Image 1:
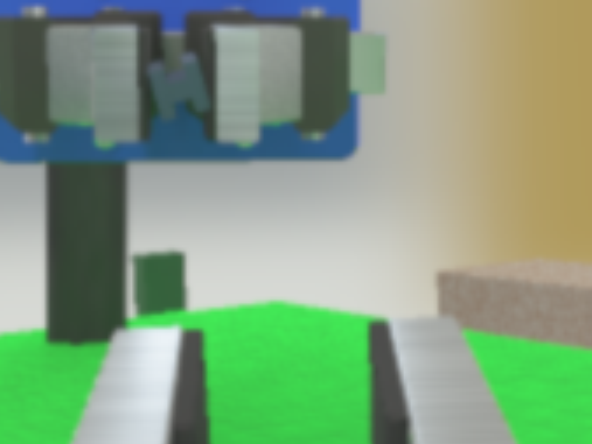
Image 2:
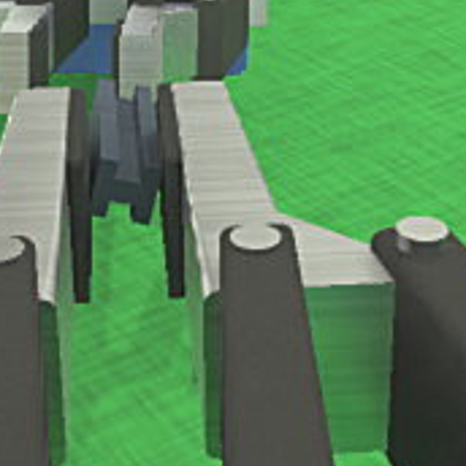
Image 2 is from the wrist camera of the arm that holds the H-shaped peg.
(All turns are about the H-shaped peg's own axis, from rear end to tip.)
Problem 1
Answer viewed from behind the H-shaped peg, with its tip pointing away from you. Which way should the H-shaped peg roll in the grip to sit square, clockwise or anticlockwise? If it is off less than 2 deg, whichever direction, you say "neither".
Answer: anticlockwise

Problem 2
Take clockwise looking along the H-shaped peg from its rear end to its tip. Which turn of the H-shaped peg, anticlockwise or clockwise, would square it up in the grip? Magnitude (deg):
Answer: anticlockwise, 14 deg

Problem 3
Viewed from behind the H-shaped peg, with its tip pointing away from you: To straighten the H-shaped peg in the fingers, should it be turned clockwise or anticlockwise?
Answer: anticlockwise
